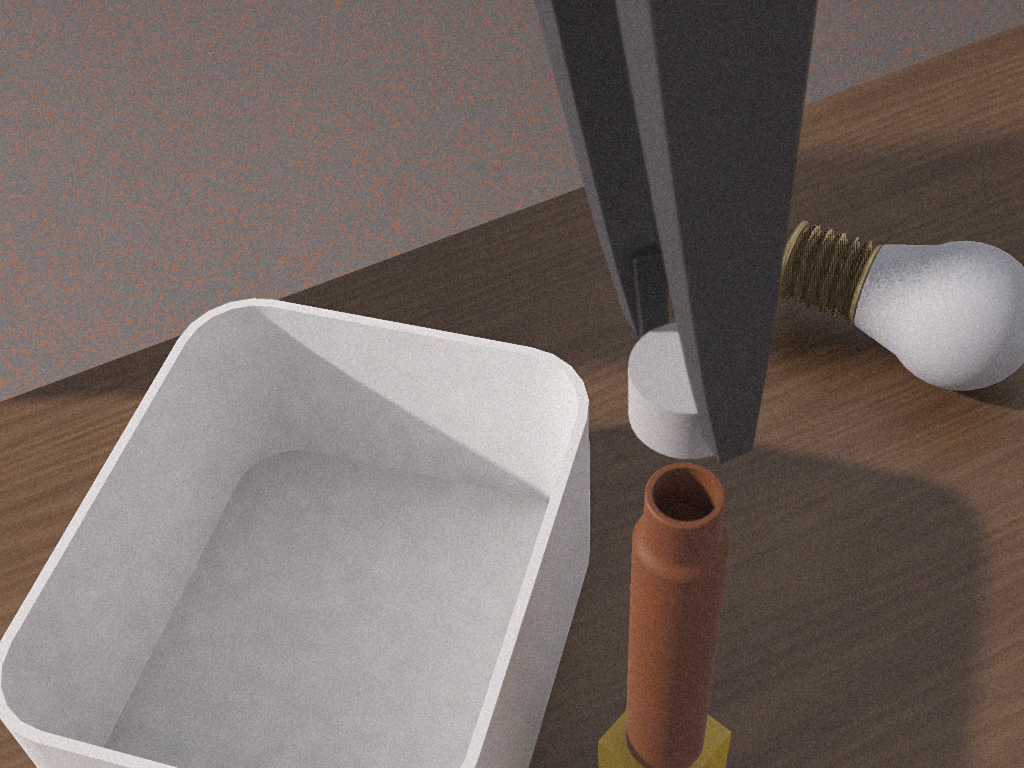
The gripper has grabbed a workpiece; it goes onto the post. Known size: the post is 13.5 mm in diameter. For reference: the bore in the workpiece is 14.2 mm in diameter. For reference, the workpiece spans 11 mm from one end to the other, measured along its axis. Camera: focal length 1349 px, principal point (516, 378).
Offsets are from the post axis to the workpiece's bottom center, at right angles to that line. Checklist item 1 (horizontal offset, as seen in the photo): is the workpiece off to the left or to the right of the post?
Left
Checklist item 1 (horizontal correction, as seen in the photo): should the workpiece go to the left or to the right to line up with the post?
Right
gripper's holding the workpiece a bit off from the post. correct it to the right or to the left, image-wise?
to the right
